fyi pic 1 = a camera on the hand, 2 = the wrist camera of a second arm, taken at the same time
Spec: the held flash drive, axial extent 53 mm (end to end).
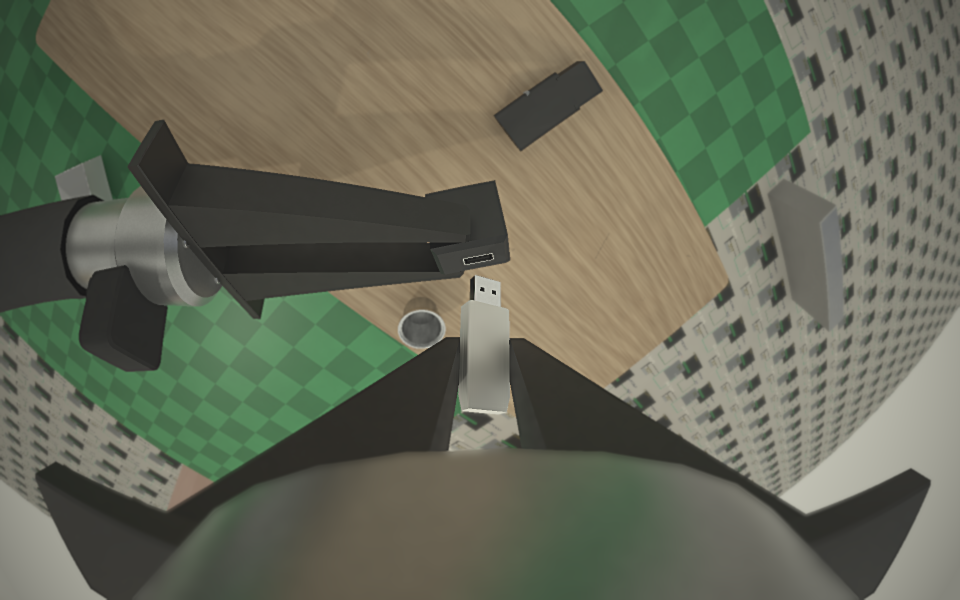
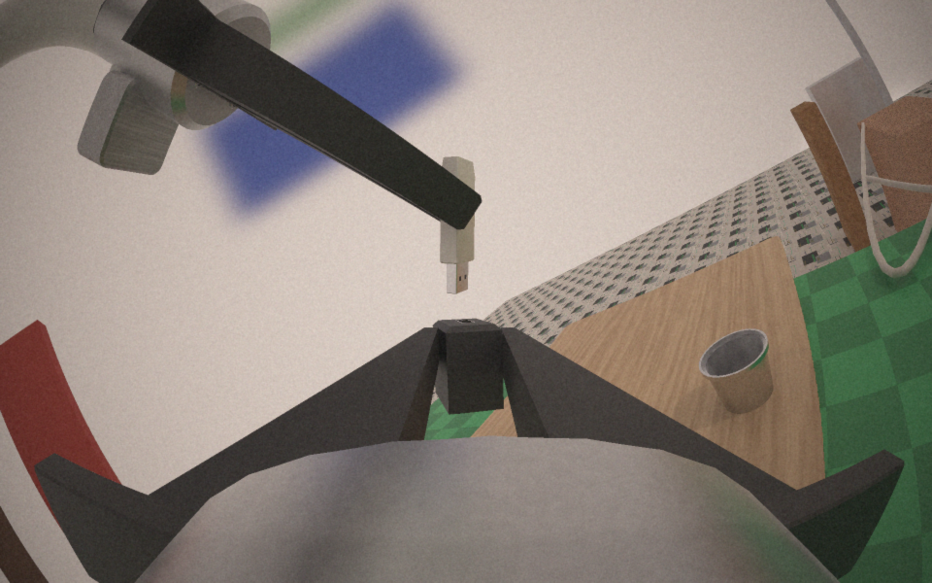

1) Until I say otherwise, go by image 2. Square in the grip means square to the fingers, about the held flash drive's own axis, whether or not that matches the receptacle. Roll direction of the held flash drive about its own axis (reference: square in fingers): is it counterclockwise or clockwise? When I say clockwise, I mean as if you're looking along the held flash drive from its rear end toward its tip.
clockwise
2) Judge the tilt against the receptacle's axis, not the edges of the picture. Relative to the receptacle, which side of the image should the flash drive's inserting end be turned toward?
Right
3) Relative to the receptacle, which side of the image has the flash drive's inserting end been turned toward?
Left
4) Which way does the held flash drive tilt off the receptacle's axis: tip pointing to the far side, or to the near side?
far side
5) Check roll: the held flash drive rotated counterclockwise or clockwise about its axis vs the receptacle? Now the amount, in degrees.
36 degrees clockwise
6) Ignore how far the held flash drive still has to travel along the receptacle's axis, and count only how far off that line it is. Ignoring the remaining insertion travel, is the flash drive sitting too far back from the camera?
Yes.
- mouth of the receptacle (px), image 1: (478, 259)
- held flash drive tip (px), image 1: (485, 280)
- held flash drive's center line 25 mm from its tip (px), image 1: (485, 338)
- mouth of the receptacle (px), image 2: (465, 321)
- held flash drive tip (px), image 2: (457, 291)
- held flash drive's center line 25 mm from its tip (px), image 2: (457, 229)
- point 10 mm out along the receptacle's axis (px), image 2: (464, 296)
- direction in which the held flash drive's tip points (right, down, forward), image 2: [-0.01, 0.99, 0.17]
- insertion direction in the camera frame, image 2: [0.03, 1.00, 0.02]
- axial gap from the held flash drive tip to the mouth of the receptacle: 12.2 mm
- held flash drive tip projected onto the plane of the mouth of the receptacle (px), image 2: (458, 321)
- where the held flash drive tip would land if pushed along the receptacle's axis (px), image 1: (480, 255)
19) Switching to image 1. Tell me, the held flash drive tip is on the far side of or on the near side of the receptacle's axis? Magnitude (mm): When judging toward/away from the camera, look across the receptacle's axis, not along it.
2.6 mm to the near side
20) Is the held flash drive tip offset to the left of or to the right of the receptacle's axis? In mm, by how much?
1.3 mm right
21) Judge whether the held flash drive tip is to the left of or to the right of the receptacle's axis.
right
